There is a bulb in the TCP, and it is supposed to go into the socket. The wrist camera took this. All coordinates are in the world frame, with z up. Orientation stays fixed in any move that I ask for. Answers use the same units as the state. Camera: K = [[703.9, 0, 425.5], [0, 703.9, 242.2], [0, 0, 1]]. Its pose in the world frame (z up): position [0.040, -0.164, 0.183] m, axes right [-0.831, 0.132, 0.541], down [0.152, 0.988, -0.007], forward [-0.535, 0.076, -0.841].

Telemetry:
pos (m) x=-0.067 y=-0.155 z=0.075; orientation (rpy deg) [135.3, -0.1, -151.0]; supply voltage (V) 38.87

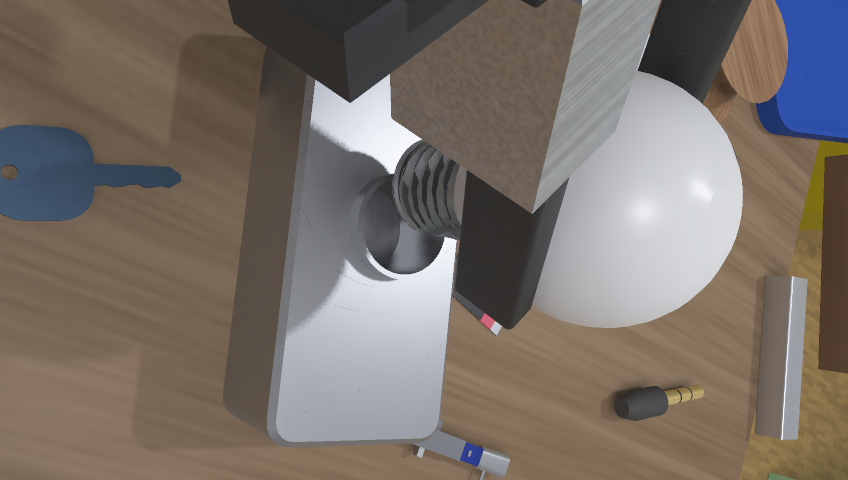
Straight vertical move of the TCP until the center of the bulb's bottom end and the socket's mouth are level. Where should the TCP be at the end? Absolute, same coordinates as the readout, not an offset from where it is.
x=-0.067 y=-0.155 z=0.062
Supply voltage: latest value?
38.87 V
